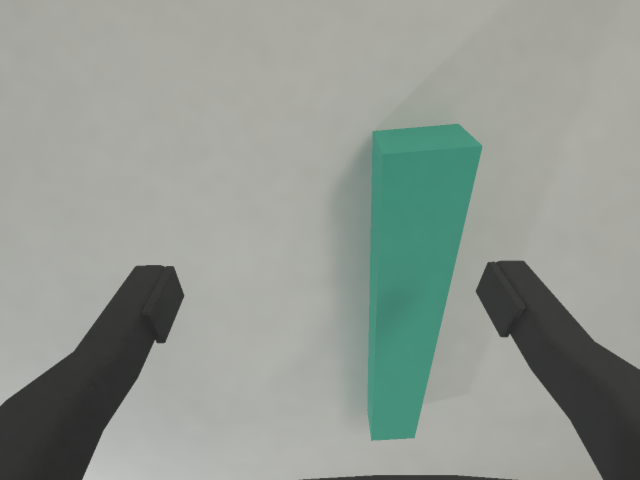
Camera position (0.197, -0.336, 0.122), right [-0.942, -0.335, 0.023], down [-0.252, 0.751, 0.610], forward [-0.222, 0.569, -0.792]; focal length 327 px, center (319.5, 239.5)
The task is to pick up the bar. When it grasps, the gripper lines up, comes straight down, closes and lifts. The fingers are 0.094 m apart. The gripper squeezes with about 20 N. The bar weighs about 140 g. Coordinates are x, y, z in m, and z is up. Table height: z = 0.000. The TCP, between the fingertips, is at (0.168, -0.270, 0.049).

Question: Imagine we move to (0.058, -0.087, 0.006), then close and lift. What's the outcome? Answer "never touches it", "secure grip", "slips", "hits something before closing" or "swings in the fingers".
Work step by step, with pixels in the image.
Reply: Open fingertips: (318, 428) and (434, 425)
Their height above the table: 0.006 m
Way in: clear.
Between the pads: nothing. They close 0.008 m to the side of it.
Answer: never touches it
